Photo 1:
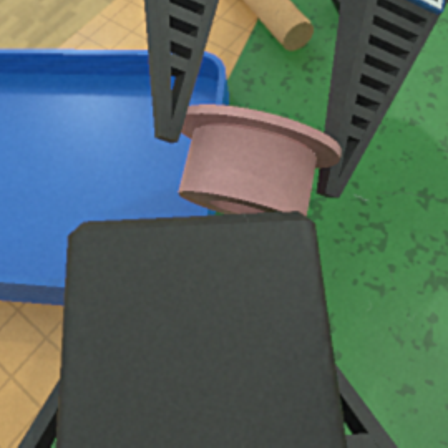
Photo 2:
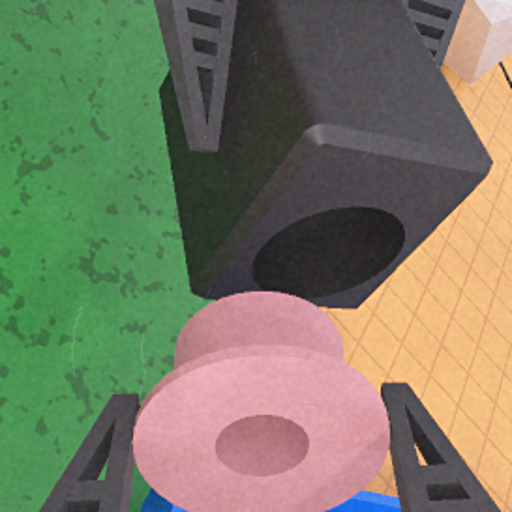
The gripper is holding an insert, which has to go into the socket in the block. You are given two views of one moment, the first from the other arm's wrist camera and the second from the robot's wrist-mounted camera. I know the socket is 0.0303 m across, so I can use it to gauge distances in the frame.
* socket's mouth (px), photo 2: [329, 255]

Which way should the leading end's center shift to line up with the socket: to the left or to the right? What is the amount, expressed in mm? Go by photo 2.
17.2 mm right

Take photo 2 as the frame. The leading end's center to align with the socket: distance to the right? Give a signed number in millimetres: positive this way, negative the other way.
17.2
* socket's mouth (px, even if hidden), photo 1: [190, 257]
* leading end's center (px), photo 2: [259, 353]
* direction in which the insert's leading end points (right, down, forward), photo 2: [-0.04, -0.45, 0.89]
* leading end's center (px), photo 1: [240, 209]
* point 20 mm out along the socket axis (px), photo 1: [186, 164]
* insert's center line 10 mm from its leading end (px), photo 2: [260, 402]
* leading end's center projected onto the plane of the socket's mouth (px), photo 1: [245, 268]
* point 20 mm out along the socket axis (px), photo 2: [361, 355]
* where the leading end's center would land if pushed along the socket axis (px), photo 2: [244, 288]
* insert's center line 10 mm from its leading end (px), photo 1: [249, 167]

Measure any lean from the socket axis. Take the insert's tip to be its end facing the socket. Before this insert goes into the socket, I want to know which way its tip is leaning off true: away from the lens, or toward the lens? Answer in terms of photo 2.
Away from the lens

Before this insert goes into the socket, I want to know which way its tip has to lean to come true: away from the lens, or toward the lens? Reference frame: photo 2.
Toward the lens

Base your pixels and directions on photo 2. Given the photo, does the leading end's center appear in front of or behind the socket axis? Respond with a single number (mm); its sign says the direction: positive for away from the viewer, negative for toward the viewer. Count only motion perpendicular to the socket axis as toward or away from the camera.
3.0

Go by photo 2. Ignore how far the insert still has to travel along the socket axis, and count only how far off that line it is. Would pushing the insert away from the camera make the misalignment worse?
Yes

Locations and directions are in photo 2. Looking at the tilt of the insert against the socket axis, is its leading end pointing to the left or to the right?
right

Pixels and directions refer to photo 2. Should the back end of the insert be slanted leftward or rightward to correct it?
It should be slanted rightward.
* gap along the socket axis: 13.3 mm

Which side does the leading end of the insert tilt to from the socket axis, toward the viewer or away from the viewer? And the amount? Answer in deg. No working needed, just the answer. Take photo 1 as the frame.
9.4° away
